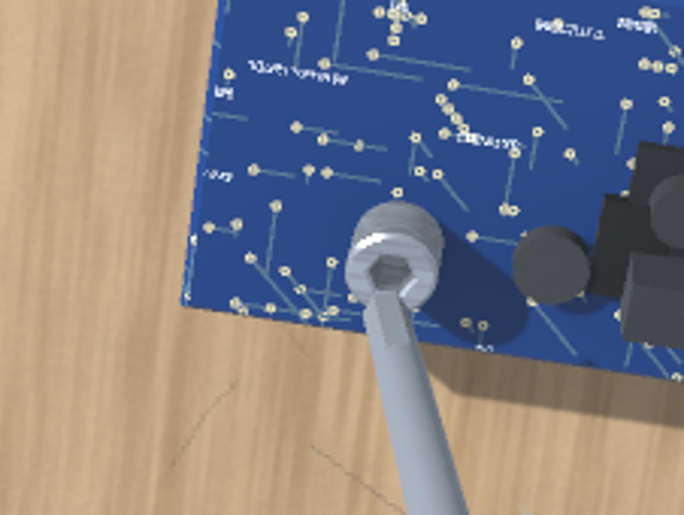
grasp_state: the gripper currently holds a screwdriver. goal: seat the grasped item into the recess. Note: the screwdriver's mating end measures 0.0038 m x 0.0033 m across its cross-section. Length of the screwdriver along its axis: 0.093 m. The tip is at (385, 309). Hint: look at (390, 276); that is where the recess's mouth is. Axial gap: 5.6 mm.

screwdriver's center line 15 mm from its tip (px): (408, 398)
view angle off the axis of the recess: 33°
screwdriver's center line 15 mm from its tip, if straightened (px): (359, 428)
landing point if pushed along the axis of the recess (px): (393, 271)

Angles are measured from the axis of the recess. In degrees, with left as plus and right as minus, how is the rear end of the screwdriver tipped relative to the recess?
-12°

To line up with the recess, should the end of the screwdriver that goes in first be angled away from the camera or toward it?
toward

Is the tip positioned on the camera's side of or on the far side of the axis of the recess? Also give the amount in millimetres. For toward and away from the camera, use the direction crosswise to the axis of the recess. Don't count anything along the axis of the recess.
camera's side, 0.5 mm

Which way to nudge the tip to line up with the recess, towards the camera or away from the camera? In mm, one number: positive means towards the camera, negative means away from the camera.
-0.5
